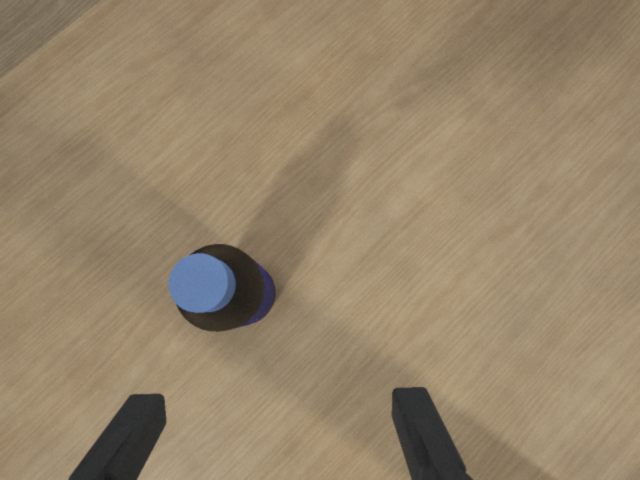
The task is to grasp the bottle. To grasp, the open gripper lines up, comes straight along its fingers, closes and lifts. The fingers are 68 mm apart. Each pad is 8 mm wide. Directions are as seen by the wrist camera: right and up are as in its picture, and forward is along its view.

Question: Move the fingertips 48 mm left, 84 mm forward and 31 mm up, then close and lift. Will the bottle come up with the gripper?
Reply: Yes

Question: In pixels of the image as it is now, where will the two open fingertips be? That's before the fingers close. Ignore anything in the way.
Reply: (129, 279) and (267, 277)
